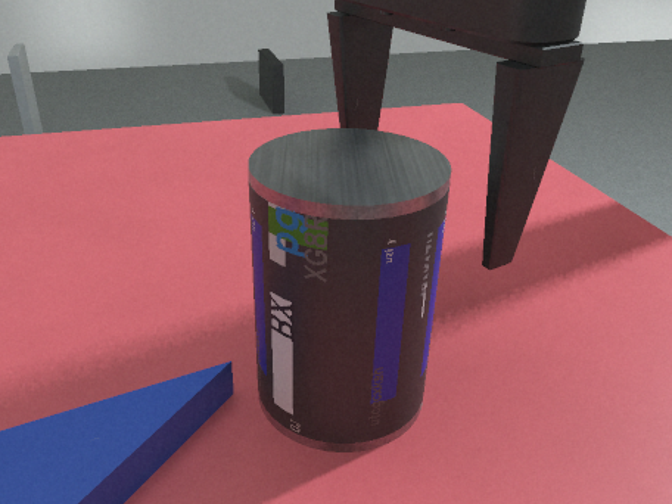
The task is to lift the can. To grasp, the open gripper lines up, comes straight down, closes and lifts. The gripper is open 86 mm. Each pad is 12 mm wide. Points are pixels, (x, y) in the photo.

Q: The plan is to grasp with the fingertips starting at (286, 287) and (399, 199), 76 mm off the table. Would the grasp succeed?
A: Yes
